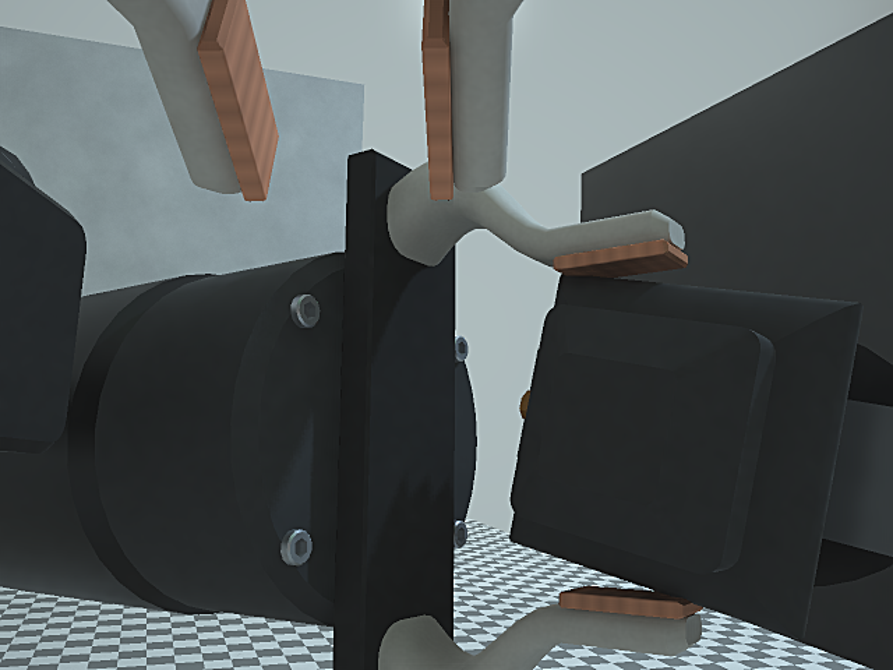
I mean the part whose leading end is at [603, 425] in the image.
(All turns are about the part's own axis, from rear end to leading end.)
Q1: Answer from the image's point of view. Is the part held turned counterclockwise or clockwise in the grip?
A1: Clockwise

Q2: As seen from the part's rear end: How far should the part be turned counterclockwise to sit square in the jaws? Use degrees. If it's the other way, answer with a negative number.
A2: -13

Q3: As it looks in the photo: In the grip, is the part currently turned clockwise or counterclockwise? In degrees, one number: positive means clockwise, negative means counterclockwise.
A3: 13
